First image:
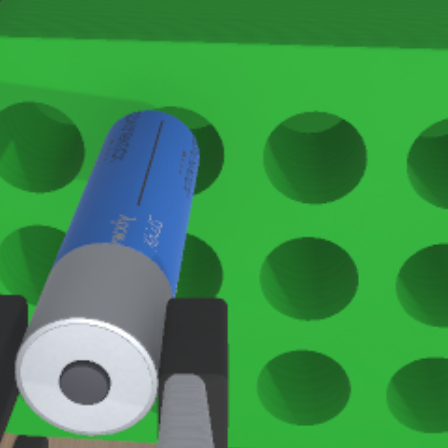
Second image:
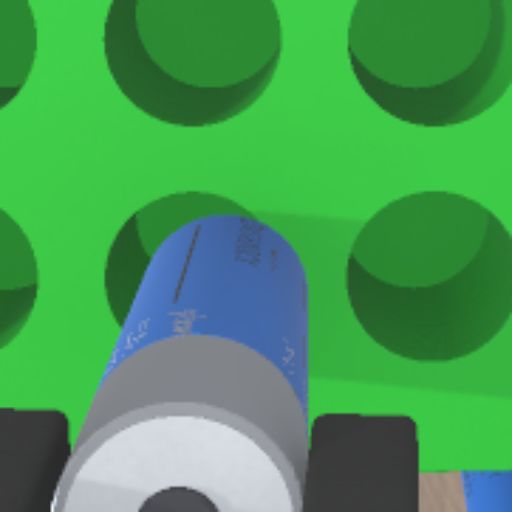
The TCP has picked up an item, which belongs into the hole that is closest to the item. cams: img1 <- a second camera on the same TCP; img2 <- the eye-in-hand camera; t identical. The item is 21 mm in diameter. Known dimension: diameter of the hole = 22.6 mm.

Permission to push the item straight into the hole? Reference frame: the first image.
No. Shift the item 4.6 mm right. Then guide it straight in.
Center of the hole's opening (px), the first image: x=173, y=153
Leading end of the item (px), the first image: x=151, y=153
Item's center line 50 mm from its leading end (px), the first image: x=110, y=294
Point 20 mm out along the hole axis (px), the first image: x=162, y=199
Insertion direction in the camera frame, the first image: [0.08, -0.34, 0.94]
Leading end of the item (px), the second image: x=225, y=295
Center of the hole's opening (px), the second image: x=192, y=277
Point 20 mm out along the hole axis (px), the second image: x=179, y=323
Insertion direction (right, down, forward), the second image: [-0.04, -0.06, 1.00]
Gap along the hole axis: 3.2 mm
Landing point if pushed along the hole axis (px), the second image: x=227, y=288
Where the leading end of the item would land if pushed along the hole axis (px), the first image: x=153, y=147
